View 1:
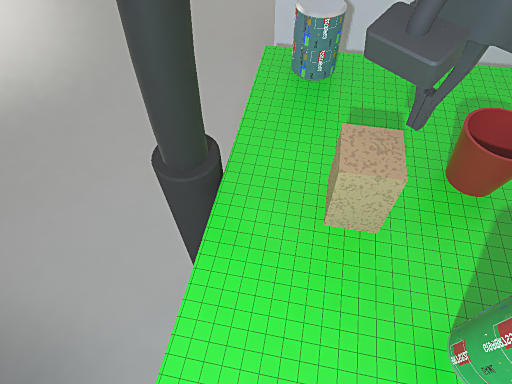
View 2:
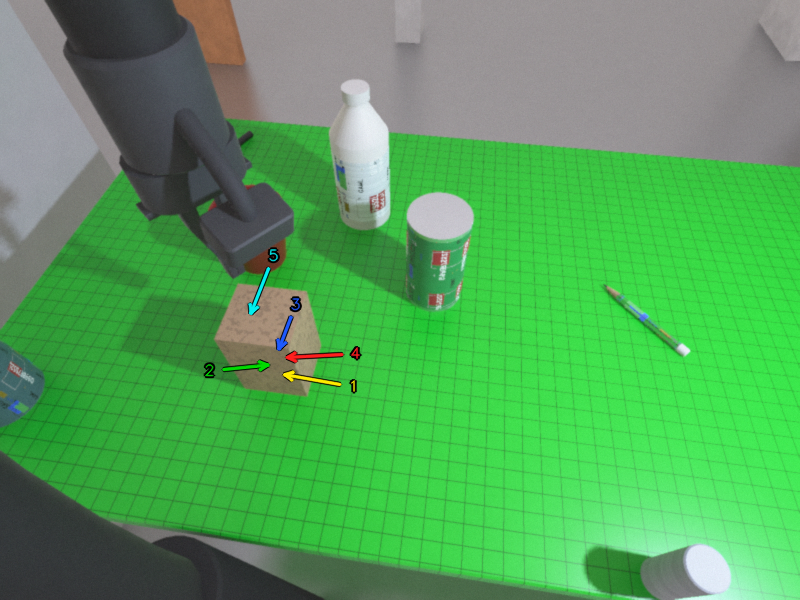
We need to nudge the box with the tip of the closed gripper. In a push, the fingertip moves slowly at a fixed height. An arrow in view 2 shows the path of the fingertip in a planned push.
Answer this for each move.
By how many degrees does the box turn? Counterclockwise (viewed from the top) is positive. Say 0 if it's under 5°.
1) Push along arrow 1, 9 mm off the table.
-39
